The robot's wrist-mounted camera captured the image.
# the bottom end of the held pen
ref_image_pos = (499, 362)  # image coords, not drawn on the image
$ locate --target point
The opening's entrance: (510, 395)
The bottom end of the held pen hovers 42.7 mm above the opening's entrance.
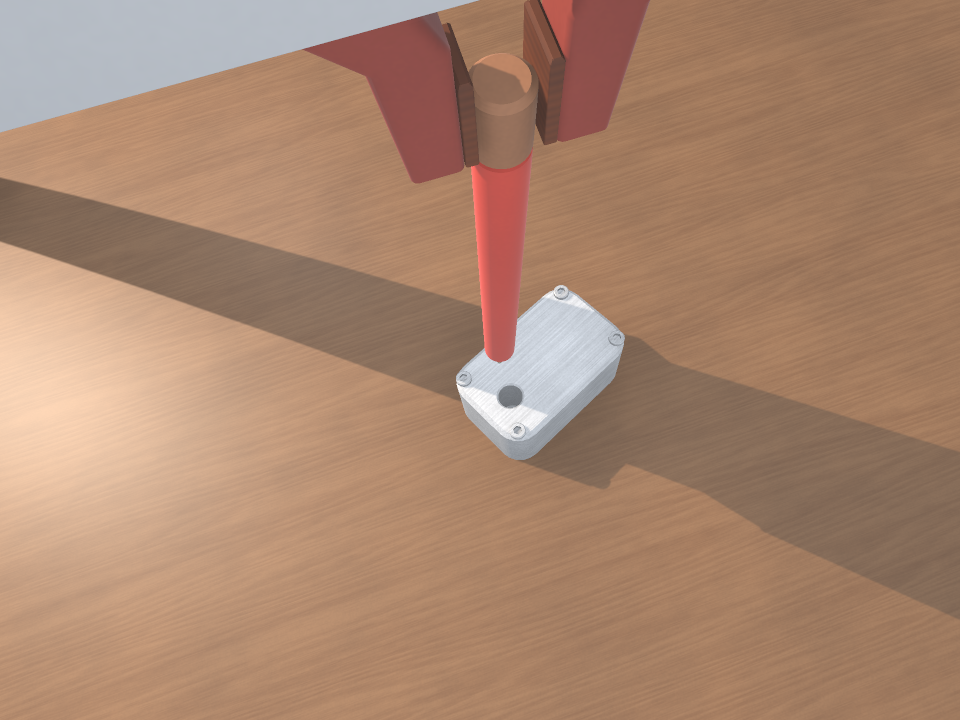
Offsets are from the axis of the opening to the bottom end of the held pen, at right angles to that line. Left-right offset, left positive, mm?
2.6 mm
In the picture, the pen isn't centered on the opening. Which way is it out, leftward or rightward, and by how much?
Leftward, 2.6 mm
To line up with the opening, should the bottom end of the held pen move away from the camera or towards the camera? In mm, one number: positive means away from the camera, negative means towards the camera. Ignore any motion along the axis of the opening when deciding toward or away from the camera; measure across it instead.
3.6
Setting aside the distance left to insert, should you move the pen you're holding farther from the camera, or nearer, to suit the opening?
Farther
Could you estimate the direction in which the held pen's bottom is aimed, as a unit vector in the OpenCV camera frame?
[0.03, 0.26, 0.97]
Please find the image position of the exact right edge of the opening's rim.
(522, 394)
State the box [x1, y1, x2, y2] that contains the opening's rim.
[498, 384, 522, 407]
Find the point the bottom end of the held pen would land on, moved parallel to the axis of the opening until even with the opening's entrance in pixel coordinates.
(505, 404)
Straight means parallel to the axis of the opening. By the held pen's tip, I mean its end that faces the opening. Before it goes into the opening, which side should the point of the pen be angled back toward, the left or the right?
It should be angled back toward the right.
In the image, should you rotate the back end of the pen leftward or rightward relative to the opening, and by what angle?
Leftward, 2.2°
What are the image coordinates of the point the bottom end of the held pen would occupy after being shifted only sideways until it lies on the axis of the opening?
(505, 352)
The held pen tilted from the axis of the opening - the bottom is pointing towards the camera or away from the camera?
Away
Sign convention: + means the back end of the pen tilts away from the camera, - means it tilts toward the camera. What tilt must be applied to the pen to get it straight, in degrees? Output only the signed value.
+10.2
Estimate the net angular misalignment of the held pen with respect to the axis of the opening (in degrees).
10.4 deg
